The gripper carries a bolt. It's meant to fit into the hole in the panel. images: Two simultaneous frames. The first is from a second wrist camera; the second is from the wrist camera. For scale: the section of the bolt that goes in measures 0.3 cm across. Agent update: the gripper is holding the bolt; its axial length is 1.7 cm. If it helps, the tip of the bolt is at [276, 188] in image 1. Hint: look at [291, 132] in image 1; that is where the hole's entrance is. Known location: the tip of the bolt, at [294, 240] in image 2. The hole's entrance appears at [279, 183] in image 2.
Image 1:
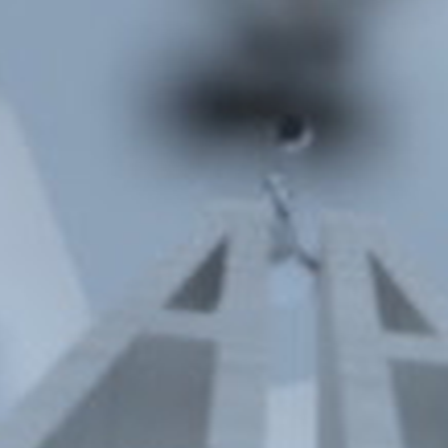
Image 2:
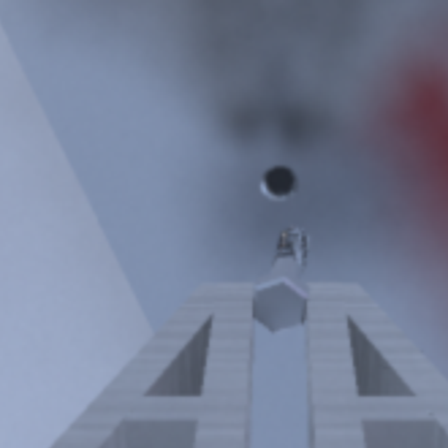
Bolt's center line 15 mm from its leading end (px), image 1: [288, 271]
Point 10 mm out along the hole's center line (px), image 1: [291, 169]
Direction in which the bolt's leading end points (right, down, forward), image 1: [-0.08, -0.48, 0.87]
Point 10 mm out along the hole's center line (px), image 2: [279, 217]
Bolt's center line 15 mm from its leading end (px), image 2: [281, 298]
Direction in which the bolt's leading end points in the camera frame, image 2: [0.09, -0.36, 0.93]
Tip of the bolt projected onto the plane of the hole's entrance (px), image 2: [292, 185]
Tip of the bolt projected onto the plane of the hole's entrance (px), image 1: [278, 128]
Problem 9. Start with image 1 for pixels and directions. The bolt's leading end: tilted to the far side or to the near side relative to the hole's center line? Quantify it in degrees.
Near side, 4°
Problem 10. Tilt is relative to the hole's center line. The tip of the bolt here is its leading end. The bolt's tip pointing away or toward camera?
toward
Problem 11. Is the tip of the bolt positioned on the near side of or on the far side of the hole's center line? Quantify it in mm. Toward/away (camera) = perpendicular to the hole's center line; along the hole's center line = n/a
Near side, 0.4 mm
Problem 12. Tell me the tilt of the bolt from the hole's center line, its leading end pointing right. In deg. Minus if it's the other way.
-5
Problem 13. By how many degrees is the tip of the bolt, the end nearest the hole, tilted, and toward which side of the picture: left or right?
5° to the left
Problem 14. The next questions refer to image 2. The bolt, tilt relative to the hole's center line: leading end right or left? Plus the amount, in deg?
Right, 5°
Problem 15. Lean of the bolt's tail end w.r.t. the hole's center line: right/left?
Left
